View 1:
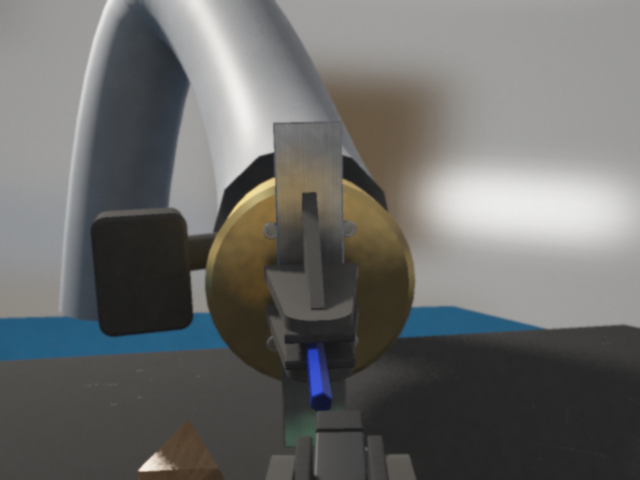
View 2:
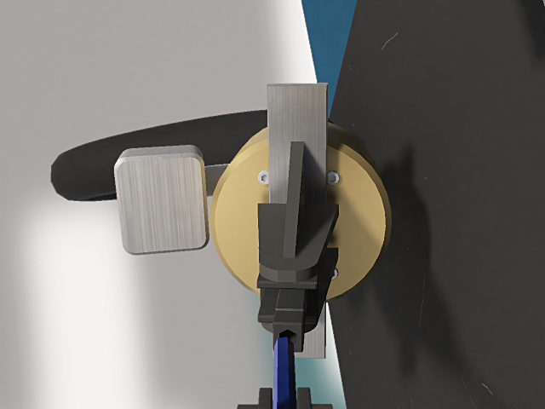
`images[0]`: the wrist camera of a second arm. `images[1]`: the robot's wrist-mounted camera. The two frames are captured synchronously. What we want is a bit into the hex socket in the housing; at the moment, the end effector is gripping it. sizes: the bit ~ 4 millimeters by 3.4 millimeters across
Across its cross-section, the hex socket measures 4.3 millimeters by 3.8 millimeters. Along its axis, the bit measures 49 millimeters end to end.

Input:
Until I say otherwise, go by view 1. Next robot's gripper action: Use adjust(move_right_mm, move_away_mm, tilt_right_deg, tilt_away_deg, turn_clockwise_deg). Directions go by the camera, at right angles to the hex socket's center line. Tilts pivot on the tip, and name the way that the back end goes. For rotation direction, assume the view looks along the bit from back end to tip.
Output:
adjust(3.0, 0.1, 4, -5, -21)
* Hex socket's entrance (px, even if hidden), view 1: (339, 428)
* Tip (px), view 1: (321, 403)
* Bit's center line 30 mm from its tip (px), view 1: (314, 347)
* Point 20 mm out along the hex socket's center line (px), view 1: (338, 373)
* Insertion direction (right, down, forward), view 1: [-0.02, 0.24, -0.97]
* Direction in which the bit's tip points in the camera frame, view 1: [0.05, 0.16, -0.99]
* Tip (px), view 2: (284, 344)
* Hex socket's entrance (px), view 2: (287, 338)
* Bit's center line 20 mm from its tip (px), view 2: (284, 399)
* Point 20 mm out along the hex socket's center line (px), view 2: (280, 393)
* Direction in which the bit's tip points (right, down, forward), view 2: [0.01, -0.22, 0.98]
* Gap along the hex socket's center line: 8.0 mm
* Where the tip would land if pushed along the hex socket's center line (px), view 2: (286, 325)
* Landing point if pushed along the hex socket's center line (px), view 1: (320, 427)
